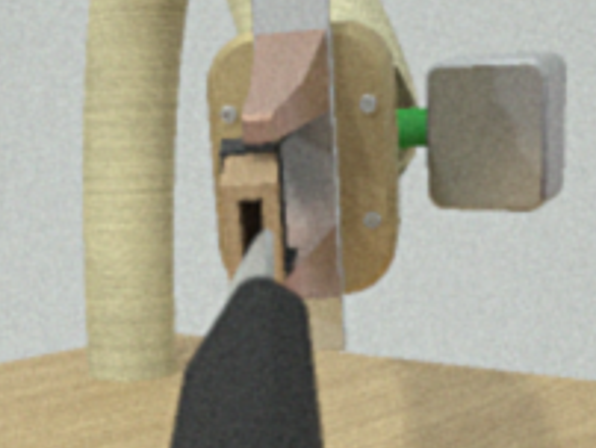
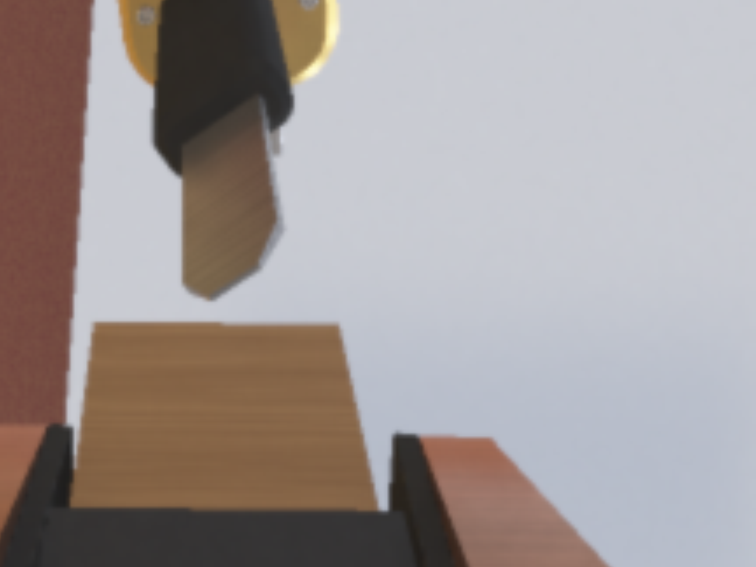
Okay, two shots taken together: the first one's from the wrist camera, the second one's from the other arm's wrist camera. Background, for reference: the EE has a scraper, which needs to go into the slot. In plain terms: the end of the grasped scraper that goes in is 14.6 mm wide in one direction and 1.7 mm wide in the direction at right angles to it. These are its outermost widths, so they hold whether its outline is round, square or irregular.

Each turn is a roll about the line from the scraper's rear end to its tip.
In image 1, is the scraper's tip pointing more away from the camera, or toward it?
away

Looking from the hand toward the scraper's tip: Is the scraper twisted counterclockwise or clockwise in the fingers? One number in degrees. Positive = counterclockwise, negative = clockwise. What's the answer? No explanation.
-29

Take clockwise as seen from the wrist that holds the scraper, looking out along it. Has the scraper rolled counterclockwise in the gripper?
no

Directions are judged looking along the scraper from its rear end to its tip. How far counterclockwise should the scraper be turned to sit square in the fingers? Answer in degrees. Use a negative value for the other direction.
+29

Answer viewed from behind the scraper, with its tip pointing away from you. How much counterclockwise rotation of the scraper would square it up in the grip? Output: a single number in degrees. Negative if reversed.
+29
